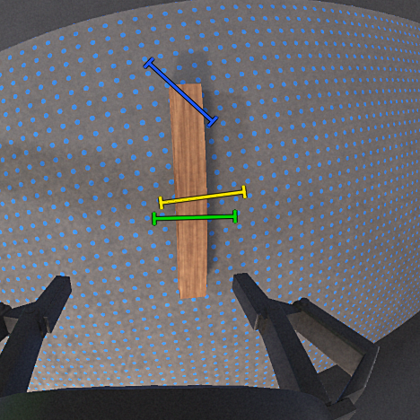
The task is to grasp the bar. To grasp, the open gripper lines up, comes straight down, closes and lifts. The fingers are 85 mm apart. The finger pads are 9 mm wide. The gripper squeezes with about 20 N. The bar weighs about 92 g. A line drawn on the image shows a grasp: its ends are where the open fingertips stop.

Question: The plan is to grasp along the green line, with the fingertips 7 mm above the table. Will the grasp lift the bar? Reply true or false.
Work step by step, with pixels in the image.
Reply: Open fingertips: (154, 218) and (235, 216)
Way in: clear.
The fingers overlap it by 19 mm from their tips.
Width at the pads: 28 mm
Once gripped, the pads press on it about 5° from head-on.
Weight: about 92 g
Center of mass: (190, 197), 23 mm horizontally from the middle of where it's gripped
The pads can hold that.
Answer: true
